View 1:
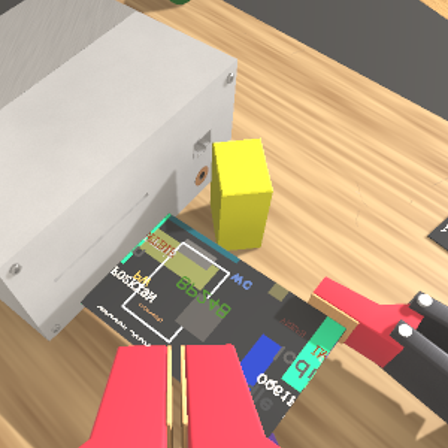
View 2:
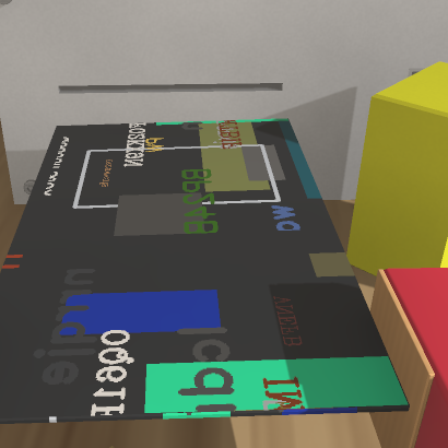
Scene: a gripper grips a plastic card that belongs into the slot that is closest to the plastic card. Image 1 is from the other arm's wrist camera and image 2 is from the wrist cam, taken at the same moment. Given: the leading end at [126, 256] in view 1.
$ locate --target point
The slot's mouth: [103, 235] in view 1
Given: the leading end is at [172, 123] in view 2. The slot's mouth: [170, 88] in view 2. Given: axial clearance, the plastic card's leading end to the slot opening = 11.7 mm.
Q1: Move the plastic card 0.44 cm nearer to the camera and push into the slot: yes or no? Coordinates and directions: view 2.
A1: Yes. It's already straight, so go ahead.

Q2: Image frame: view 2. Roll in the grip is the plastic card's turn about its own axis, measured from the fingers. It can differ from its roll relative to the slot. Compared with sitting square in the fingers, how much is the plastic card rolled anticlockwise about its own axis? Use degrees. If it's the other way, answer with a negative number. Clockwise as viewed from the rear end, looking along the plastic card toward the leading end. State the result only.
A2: 1

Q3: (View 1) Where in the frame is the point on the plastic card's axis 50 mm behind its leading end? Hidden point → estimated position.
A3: [224, 326]

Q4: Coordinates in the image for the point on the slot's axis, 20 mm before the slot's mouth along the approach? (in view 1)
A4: [139, 261]

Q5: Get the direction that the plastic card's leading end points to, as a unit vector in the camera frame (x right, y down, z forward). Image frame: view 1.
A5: [-0.77, -0.55, 0.32]

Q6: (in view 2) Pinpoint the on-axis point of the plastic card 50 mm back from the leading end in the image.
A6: [174, 243]

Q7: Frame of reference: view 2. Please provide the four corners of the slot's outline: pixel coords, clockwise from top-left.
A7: [59, 85], [281, 83], [280, 90], [60, 93]

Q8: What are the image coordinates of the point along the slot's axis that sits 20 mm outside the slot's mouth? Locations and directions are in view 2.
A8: [171, 120]

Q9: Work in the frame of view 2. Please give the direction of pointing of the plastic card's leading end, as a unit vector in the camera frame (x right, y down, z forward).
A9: [-0.01, -0.51, 0.86]

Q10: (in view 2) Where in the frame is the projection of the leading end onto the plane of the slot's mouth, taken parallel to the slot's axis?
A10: [172, 104]

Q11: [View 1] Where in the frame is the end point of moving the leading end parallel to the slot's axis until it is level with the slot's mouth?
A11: [106, 241]

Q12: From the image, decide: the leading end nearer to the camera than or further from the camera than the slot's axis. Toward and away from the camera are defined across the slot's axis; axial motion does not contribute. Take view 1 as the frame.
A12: Further

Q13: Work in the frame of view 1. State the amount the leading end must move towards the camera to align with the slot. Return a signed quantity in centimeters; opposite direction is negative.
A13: 0.42
